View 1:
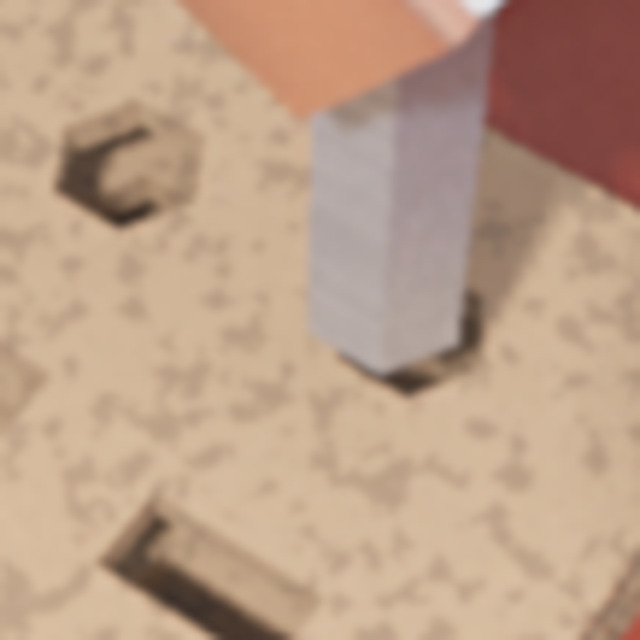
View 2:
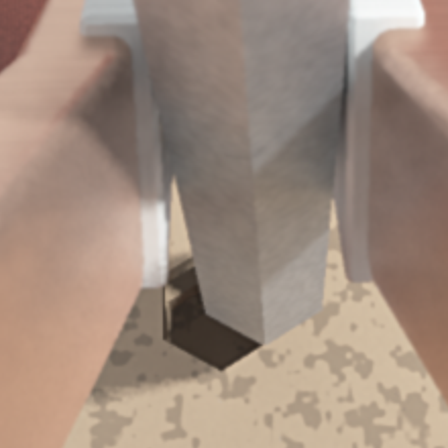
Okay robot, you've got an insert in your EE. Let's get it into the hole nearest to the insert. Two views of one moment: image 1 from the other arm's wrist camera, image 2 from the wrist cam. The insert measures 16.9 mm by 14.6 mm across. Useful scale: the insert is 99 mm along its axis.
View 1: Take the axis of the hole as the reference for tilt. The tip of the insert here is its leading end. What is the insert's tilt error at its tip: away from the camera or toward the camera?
The tip is off by 2.0° toward the camera.

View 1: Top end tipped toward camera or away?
away

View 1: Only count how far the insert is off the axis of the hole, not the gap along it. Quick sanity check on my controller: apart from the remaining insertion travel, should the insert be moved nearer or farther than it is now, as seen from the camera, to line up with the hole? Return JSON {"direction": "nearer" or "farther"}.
{"direction": "farther"}

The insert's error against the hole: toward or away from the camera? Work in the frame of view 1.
Toward

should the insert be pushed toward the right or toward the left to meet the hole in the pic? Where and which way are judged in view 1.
toward the right

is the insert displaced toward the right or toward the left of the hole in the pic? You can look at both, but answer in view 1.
toward the left

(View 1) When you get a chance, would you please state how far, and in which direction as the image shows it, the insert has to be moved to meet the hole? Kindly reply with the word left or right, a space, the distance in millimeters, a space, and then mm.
right 3 mm
